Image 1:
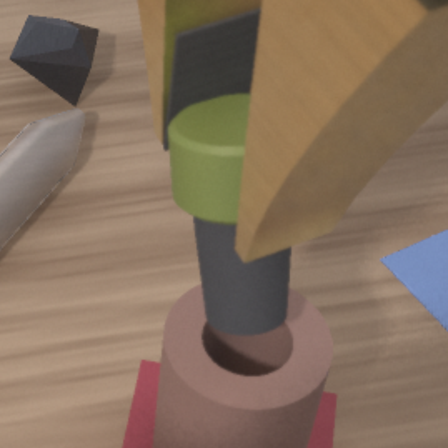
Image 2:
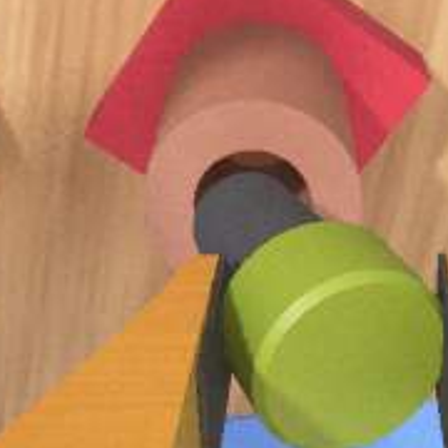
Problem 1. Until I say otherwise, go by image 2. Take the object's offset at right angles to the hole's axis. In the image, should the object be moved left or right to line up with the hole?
Right

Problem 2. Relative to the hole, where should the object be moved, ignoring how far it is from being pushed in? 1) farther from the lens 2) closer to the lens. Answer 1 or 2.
1

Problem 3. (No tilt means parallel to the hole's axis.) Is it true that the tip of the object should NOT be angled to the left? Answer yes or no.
yes
